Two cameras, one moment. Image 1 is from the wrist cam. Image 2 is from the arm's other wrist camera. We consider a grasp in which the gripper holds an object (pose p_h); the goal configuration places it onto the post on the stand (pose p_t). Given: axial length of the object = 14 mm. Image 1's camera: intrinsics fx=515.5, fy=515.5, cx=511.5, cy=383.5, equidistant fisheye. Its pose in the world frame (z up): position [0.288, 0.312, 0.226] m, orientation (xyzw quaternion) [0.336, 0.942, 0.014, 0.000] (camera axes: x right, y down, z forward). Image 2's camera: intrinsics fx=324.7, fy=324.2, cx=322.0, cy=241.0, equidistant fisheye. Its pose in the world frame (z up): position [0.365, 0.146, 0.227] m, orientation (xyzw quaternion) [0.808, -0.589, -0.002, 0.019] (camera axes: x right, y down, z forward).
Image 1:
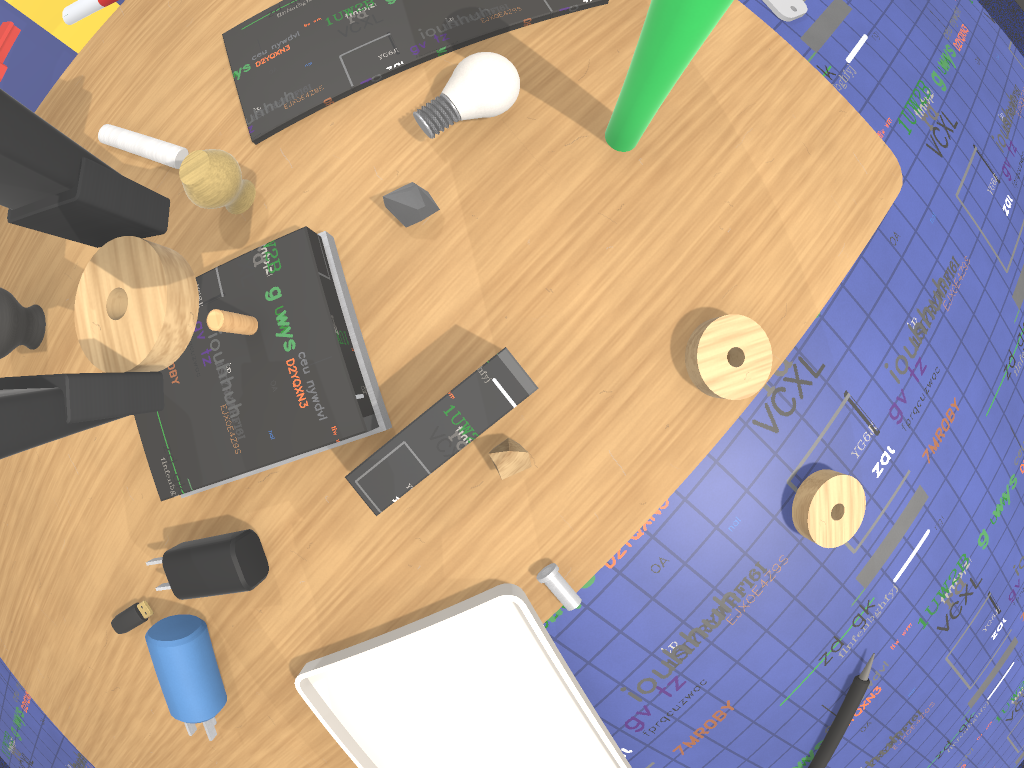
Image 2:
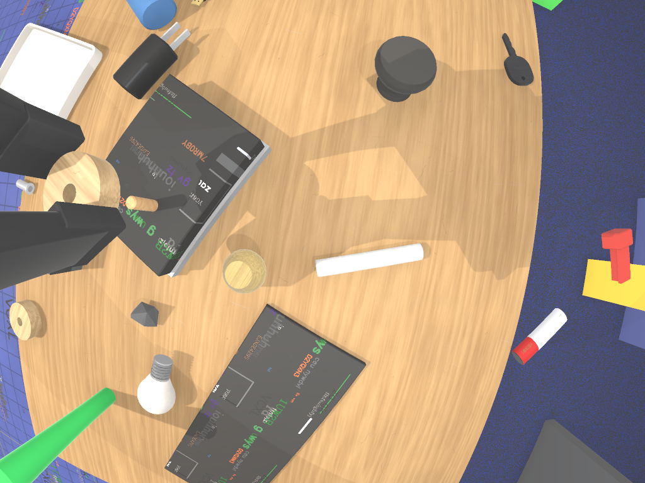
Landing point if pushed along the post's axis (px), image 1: (213, 319)
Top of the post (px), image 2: (130, 202)
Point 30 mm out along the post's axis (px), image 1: (158, 310)
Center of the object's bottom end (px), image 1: (150, 309)
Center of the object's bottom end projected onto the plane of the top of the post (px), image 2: (130, 202)
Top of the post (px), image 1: (213, 319)
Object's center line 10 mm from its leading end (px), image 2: (75, 194)
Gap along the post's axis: 0.0334 m
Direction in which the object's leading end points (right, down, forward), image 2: [-0.01, -0.03, 1.00]
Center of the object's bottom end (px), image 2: (90, 196)
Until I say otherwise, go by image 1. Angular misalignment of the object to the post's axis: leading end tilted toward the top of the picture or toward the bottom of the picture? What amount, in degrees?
0°
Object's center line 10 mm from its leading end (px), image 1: (127, 305)
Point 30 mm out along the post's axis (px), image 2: (95, 197)
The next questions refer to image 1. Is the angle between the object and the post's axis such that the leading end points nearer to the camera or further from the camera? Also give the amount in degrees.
0°
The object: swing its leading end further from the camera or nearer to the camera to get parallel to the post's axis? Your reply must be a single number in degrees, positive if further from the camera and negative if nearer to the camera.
0
